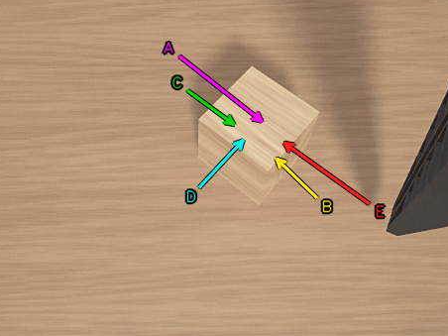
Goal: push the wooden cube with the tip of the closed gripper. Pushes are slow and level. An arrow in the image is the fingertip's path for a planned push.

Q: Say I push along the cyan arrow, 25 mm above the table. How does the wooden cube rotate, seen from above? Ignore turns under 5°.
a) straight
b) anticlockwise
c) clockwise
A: a
